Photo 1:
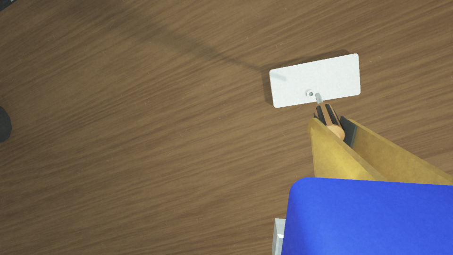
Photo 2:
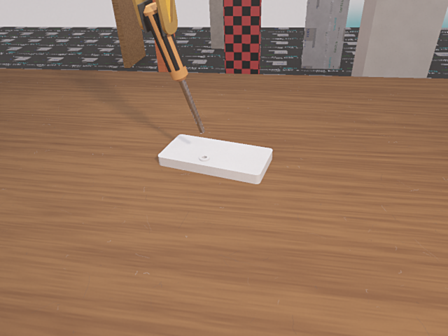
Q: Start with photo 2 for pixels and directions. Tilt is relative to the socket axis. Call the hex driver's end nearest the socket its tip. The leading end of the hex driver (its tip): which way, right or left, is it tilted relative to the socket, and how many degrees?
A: Right, 16°

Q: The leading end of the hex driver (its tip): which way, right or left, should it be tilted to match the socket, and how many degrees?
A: Left, 16°

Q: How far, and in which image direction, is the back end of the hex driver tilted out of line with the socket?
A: 16° to the left

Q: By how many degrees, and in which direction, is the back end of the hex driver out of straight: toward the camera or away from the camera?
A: 4°, toward the camera

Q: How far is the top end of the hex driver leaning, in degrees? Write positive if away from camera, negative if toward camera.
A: -4°
